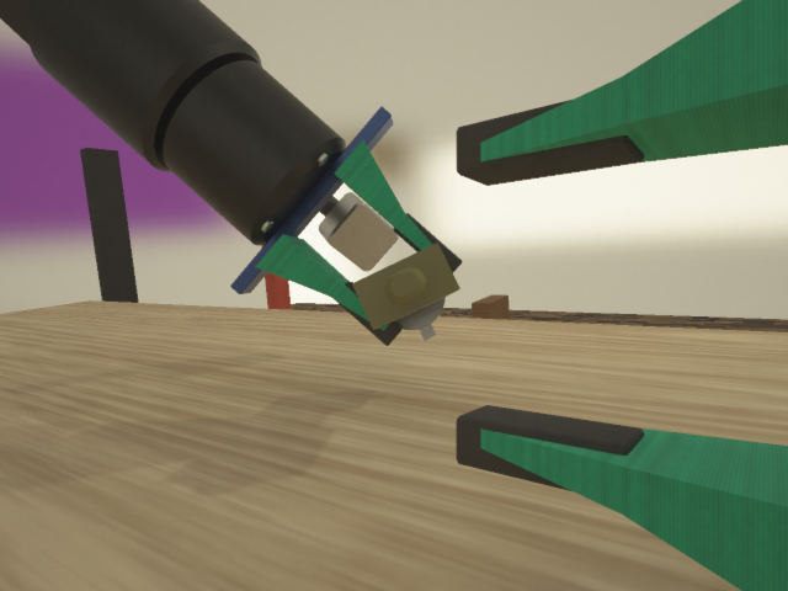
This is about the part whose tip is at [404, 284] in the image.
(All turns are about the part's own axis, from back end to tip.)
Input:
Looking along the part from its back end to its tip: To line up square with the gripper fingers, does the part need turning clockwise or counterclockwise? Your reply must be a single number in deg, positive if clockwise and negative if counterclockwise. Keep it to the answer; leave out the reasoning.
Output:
23

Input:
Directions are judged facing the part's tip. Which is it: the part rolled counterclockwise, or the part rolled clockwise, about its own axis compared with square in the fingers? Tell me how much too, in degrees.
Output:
clockwise, 23°
